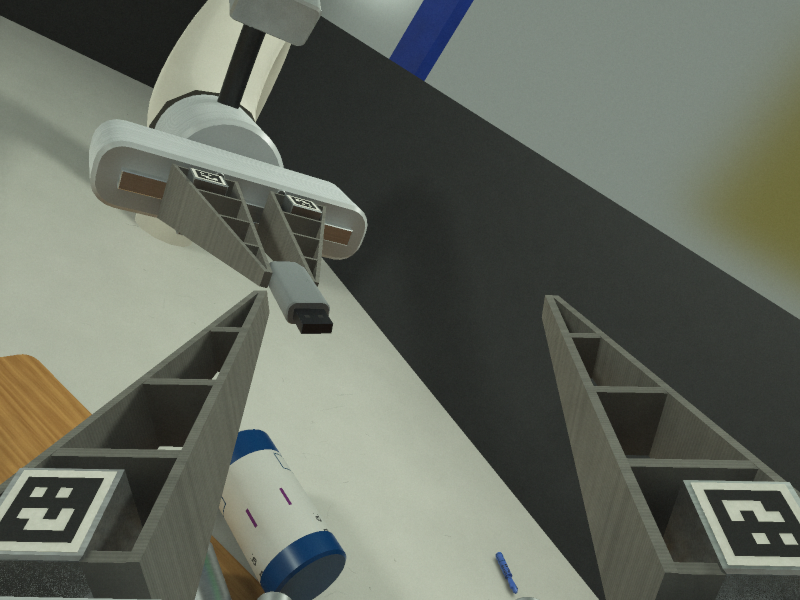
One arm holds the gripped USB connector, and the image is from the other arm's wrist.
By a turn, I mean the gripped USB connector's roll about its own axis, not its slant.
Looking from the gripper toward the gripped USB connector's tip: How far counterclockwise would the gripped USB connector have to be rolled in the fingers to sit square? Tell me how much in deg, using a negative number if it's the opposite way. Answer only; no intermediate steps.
11

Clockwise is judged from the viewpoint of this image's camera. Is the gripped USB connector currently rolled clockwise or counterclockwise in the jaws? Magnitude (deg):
Counterclockwise, 11°
